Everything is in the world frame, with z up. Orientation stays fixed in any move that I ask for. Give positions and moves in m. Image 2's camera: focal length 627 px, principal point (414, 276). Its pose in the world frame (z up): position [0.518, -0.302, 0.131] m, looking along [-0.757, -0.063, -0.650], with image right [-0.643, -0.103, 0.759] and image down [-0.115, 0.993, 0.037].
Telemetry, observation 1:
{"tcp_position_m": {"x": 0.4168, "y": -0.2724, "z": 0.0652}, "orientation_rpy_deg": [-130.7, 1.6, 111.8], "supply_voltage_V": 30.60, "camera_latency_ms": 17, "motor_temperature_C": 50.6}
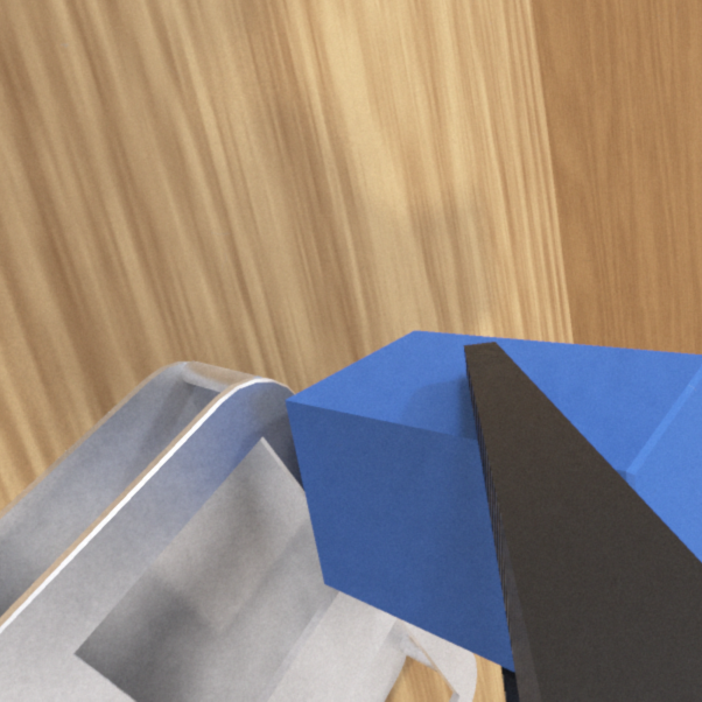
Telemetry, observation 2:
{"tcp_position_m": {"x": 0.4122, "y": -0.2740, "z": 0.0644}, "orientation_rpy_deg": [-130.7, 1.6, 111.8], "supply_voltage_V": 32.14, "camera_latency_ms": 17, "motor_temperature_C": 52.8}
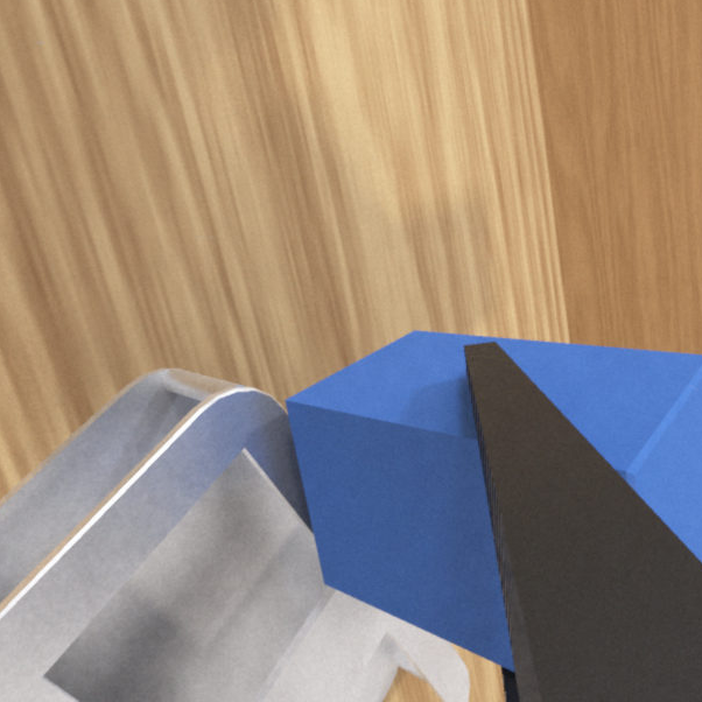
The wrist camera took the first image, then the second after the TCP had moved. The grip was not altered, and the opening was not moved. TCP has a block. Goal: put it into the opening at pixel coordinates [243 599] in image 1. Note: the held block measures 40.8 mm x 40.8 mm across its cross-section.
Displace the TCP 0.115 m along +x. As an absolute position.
{"x": 0.5272, "y": -0.2740, "z": 0.0644}
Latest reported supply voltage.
32.14 V
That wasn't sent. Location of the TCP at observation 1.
{"x": 0.4168, "y": -0.2724, "z": 0.0652}
